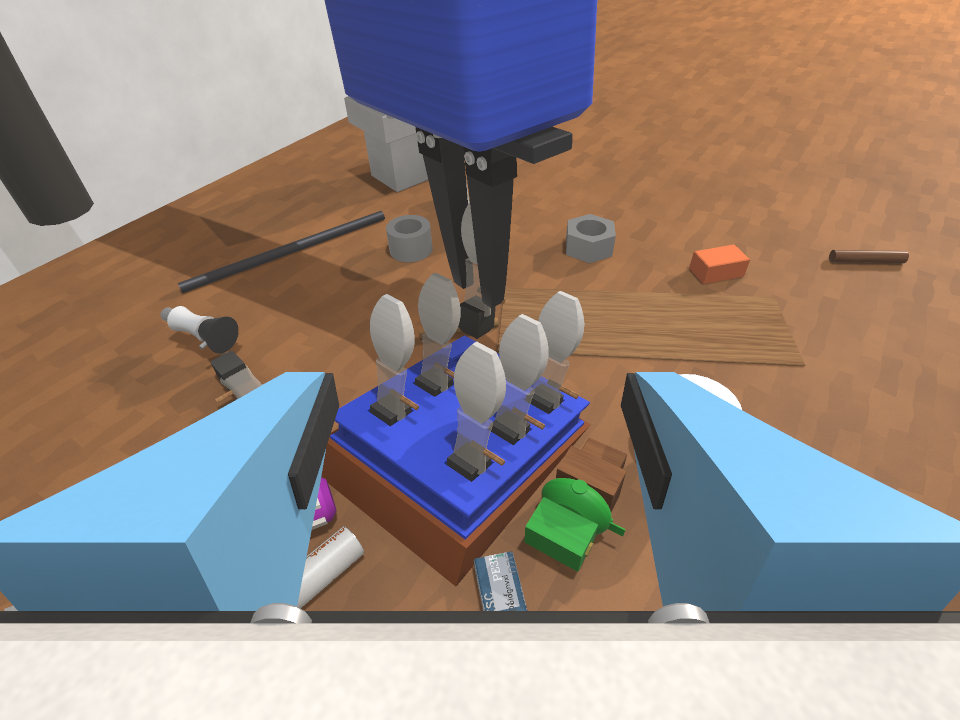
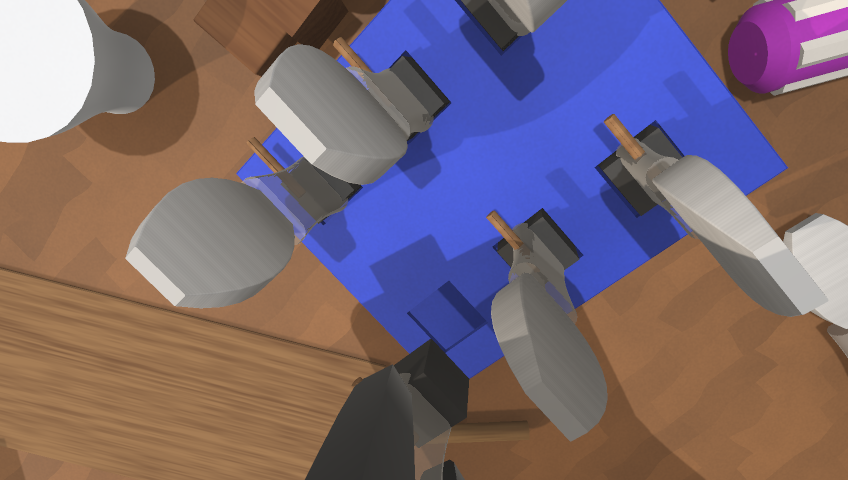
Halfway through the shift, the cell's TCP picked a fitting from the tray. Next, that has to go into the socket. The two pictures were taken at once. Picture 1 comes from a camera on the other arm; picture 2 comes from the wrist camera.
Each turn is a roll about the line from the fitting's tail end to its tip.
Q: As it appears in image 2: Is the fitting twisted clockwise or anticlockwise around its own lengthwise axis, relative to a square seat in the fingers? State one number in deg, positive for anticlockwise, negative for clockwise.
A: 14
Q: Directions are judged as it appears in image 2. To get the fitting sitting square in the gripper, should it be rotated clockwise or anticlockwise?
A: clockwise
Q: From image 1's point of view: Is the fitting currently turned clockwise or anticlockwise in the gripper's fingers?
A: anticlockwise
